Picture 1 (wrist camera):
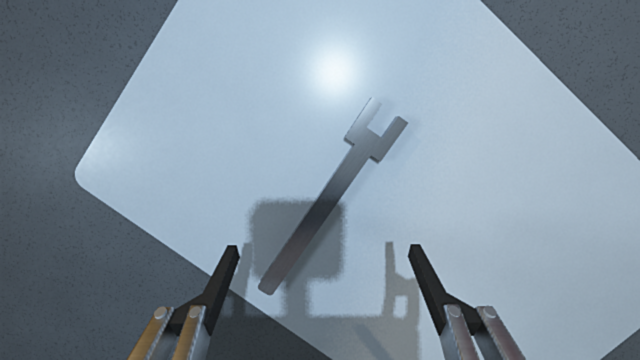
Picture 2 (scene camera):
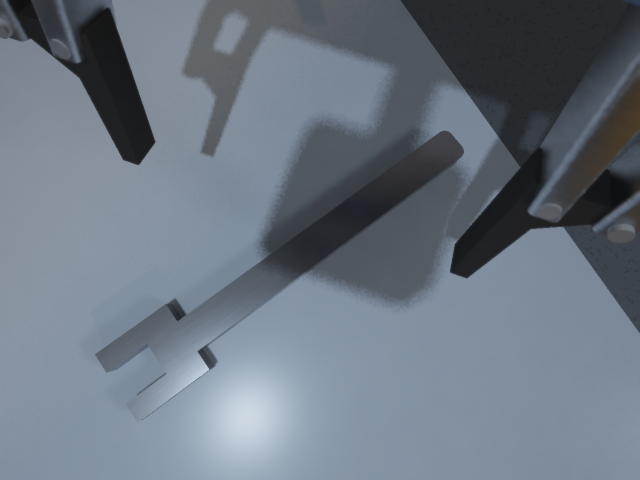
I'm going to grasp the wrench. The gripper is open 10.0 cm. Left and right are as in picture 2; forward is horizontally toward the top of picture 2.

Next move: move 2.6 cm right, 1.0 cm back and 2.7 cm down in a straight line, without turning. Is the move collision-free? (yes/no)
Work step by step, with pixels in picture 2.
Path of the gripper's tip: (296, 204) to (371, 248)
Height above the table: 5.5 cm to 2.9 cm
Nothing is in the way.
Answer: yes
